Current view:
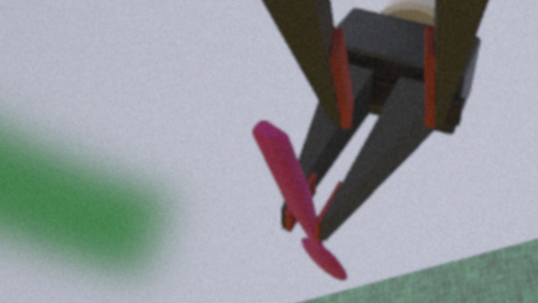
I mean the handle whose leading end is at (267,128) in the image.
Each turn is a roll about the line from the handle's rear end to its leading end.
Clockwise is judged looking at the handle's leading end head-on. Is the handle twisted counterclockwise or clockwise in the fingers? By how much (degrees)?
18° clockwise

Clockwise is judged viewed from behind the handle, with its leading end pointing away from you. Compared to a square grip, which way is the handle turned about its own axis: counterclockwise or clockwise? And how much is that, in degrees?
18° counterclockwise
